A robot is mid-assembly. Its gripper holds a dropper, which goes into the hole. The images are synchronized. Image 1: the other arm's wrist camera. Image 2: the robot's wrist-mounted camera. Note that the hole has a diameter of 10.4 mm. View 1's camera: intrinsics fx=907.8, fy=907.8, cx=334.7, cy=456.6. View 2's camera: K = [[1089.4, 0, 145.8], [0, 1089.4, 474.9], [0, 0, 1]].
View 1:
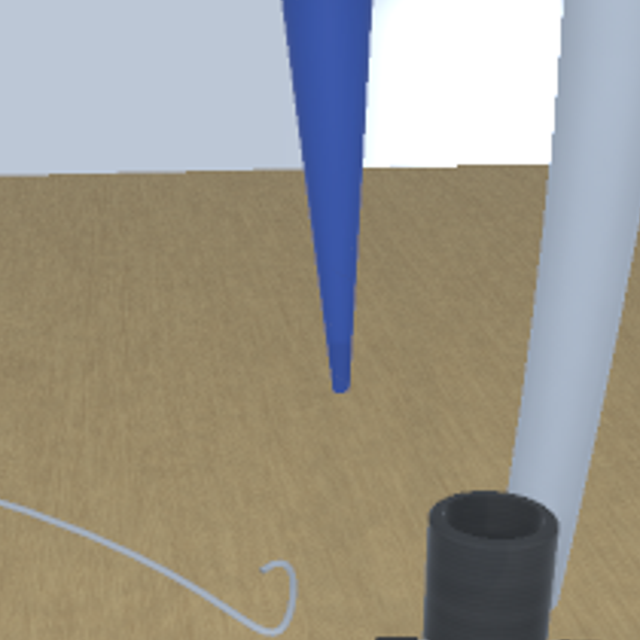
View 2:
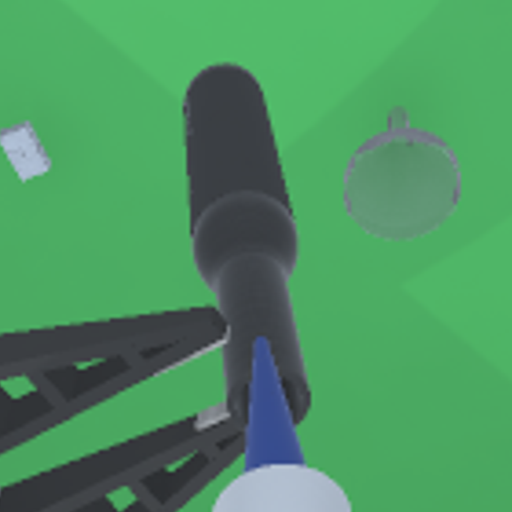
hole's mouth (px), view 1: [493, 516]
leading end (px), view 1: [341, 390]
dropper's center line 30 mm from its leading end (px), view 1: [330, 84]
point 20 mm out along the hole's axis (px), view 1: [507, 324]
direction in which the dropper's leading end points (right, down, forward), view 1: [0.04, 0.92, 0.38]
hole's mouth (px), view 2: [269, 403]
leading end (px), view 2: [261, 342]
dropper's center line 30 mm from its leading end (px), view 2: [274, 463]
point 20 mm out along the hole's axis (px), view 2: [280, 479]
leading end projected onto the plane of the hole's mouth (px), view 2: [255, 305]
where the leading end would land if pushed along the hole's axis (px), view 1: [340, 483]
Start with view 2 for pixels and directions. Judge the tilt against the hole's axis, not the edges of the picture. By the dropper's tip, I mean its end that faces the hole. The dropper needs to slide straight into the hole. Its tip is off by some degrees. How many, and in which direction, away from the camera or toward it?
2 degrees, away from the camera.
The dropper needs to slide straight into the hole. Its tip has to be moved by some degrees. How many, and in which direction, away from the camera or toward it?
2 degrees, toward the camera.
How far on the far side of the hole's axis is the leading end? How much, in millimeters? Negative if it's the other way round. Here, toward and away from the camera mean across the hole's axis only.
-18
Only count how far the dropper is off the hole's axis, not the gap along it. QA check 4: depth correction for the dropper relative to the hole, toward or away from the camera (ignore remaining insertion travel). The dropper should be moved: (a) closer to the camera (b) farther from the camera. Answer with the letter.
b
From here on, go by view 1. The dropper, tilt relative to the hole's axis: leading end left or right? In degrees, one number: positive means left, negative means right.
-2
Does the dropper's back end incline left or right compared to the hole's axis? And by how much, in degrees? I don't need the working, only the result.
left, 2 degrees
